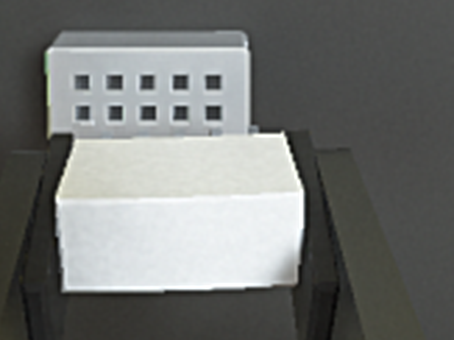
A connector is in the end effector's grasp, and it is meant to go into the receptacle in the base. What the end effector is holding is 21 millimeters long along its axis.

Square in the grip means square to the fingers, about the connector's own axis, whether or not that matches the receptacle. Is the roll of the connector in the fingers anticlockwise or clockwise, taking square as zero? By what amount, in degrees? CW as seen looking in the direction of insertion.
1.5 deg anticlockwise

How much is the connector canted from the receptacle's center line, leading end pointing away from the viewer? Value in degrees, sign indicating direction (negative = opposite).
+0.5

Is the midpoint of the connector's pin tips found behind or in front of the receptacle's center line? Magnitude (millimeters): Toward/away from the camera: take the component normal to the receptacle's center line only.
1.9 mm behind

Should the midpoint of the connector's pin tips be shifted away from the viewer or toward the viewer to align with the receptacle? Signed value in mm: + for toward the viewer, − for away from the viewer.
+1.9

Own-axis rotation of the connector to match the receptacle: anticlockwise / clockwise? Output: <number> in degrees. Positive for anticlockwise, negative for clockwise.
-1.1

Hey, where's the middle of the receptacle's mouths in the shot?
[147, 99]

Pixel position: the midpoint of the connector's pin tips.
[180, 150]

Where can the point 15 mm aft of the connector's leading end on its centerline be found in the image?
[180, 213]

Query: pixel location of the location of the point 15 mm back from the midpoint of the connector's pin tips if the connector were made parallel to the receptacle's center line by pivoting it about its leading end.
[173, 213]

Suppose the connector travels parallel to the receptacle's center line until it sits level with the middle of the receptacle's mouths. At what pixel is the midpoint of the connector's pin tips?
[183, 122]
